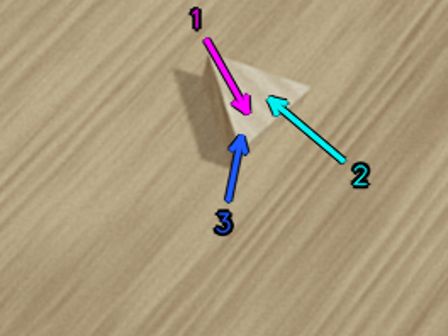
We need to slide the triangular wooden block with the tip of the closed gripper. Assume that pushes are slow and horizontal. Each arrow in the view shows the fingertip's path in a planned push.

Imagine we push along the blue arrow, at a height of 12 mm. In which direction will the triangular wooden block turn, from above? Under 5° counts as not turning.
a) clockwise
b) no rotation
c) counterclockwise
b
